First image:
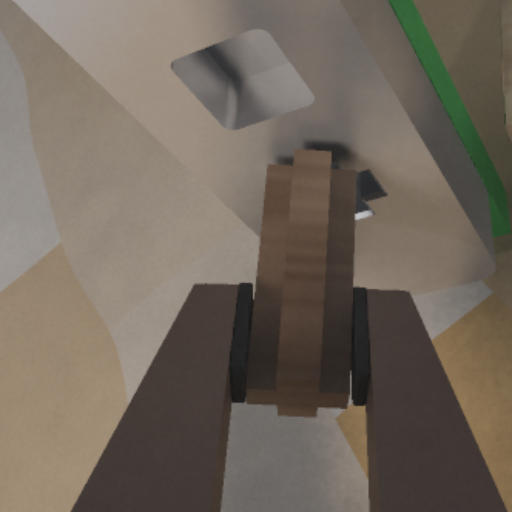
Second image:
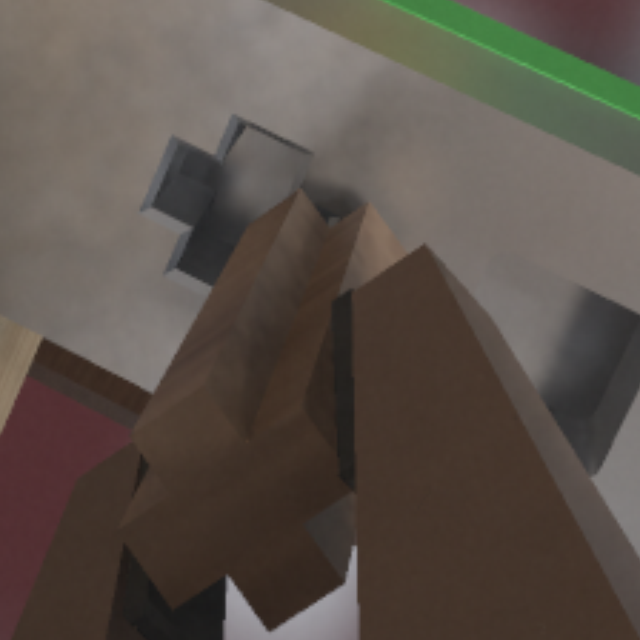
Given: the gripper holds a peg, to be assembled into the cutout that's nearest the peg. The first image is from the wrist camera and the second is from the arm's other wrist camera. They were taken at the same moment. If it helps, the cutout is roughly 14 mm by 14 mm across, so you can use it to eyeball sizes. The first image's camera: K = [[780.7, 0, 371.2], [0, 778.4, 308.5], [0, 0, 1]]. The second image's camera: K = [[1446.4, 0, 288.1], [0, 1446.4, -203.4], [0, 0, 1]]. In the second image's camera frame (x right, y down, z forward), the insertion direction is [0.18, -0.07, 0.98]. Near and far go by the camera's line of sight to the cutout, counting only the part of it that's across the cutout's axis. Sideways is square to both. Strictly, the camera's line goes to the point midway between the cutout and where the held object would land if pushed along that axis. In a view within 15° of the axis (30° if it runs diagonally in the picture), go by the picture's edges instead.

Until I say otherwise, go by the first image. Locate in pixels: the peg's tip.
(311, 178)
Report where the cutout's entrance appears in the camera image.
(335, 195)
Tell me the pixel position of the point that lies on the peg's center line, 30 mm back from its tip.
(300, 356)
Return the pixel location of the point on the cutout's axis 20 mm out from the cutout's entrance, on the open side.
(334, 302)
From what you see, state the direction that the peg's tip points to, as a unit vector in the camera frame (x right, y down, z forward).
[0.02, -0.88, 0.47]
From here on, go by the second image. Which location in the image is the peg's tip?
(323, 274)
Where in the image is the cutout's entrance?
(237, 215)
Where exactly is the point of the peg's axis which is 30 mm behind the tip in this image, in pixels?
(255, 456)
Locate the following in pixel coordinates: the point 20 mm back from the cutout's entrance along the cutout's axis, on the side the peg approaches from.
(176, 315)
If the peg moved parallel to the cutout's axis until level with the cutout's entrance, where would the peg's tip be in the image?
(328, 261)
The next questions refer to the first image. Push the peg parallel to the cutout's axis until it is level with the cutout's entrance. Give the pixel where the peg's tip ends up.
(312, 165)
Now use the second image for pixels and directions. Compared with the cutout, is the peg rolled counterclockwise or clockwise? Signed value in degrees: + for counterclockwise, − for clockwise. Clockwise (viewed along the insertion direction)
-29
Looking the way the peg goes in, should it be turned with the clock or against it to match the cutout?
Against it
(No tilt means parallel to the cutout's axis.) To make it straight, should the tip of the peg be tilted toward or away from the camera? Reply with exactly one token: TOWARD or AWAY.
TOWARD
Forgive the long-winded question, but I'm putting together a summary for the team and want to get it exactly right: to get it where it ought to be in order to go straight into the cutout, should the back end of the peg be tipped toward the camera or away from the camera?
Away
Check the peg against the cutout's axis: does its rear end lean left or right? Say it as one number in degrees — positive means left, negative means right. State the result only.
0
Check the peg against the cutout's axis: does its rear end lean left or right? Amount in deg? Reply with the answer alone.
0 deg
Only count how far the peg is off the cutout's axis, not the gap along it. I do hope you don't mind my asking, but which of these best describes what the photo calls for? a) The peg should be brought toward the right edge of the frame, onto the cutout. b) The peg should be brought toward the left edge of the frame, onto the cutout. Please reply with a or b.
b
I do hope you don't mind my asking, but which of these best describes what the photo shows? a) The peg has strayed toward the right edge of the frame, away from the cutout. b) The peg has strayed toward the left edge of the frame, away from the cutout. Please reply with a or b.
a
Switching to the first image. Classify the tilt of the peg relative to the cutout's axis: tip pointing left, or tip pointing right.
Right
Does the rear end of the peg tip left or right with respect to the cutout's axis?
Left
